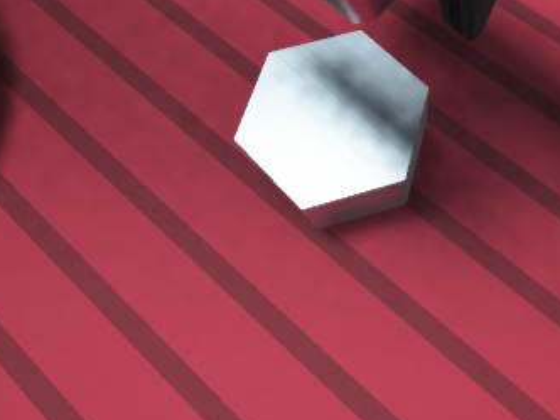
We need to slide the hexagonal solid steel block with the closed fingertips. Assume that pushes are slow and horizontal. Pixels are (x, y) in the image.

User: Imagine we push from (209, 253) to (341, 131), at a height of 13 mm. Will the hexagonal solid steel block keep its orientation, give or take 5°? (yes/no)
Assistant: yes
